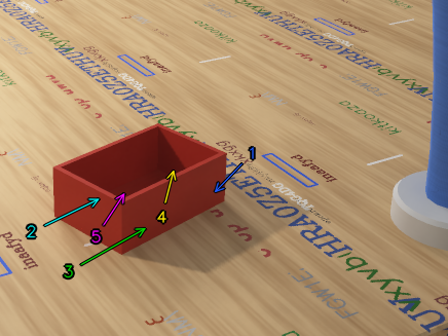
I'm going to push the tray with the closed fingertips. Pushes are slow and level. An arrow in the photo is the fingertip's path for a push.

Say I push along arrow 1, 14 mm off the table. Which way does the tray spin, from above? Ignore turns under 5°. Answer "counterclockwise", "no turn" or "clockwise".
clockwise
